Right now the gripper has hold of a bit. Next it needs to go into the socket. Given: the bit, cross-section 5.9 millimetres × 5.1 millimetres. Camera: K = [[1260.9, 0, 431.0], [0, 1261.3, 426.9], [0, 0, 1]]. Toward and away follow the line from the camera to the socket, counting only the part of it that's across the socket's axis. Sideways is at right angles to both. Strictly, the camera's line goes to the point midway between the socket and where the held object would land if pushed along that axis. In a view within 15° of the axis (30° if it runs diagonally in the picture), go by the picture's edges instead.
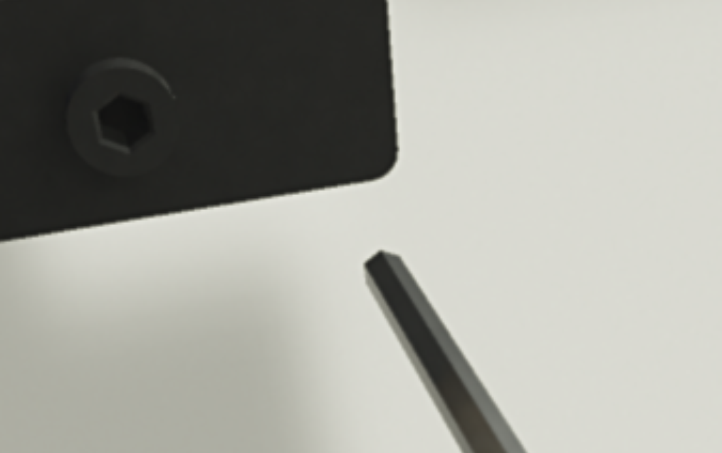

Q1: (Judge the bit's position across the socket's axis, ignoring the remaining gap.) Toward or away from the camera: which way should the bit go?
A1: Toward the camera
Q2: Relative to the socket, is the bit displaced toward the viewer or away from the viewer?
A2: Away from the viewer
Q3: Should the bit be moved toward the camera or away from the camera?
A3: toward the camera
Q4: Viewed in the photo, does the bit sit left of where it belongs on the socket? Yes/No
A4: No
